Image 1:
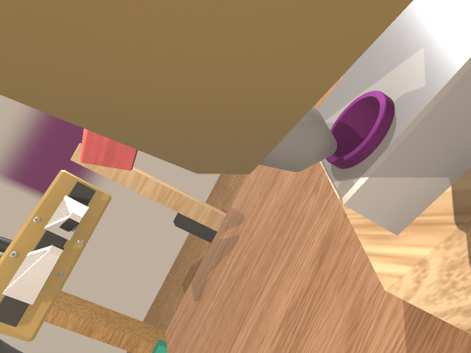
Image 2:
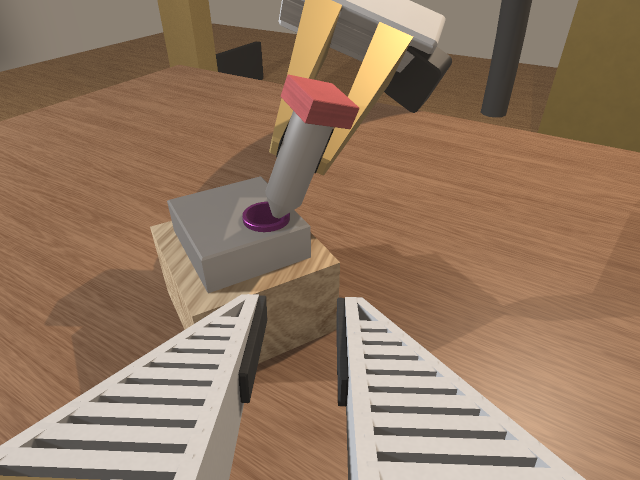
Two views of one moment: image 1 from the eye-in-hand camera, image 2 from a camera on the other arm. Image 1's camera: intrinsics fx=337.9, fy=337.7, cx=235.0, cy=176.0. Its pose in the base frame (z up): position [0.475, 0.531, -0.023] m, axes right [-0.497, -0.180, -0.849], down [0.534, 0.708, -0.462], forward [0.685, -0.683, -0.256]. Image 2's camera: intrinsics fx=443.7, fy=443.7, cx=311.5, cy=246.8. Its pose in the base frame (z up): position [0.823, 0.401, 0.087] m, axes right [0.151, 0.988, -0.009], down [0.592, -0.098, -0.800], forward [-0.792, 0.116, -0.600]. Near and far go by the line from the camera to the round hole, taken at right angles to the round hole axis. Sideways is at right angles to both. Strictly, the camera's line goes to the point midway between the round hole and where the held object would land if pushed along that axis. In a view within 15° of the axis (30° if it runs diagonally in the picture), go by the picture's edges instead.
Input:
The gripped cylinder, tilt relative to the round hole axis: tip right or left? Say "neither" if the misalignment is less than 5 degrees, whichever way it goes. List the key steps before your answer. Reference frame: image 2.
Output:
Tip at [276, 215]
50 mm back along its center line: [299, 155]
If it were straight, that would be at [272, 151]
The difference has a component of 26.3 px right
At about 1.5 px/mm, that's 26.3 / 1.5 = 17.5 mm
Its back end leans asin(17.5 / 50) = 20° that way, so its tip points left
Answer: Left

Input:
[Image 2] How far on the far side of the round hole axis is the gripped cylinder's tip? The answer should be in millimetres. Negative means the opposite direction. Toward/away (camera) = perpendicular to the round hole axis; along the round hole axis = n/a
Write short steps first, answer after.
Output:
Image 2: tip at [276, 215], round hole at [266, 213]
Image 1: tip at [331, 147], round hole at [352, 127]
Let g be the gap along the axis, d the offset away from image 2's camera, and s the offset to the right in image 2
s ≈ 7.9 mm
In image 2 it looks -1.8 mm out along the axis: 0.85 g + 0.53 d - 0.01 s = -1.8
In image 1 it looks 11.7 mm across the axis (down is positive): -0.87 d + 0.49 s = 11.7
Solving: g = 3.6 mm, d = -9.0 mm
Answer: -9.0

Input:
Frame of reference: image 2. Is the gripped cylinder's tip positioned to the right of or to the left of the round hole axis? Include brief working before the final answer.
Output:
Tip at [276, 215], round hole at [266, 213]
Gap along the axis ≈ 3.5 mm
Pushed straight in, it lands at [277, 219]
Its miss has a component of 10.6 px right
Scale that way ≈ 1.35 px/mm
Offset = 10.6 / 1.35 = 7.9 mm
Answer: Right

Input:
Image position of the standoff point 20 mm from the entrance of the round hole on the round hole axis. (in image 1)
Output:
[315, 102]

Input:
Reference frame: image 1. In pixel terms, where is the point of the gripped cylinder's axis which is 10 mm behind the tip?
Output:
[312, 142]

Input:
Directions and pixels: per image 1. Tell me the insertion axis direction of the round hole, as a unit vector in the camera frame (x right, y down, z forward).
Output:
[0.85, 0.46, 0.26]

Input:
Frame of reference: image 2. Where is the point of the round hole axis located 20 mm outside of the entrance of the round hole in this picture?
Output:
[264, 190]

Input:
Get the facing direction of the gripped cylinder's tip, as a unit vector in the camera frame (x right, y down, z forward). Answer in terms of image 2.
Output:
[-0.34, 0.76, 0.56]

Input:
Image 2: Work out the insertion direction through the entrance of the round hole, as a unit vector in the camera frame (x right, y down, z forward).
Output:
[0.01, 0.80, 0.60]

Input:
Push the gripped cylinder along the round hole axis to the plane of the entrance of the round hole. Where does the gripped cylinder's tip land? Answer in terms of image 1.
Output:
[337, 151]

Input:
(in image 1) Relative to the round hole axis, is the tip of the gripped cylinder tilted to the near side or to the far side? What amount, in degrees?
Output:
17 degrees to the far side

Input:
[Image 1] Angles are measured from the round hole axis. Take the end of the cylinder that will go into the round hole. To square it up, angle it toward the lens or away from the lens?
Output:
Toward the lens
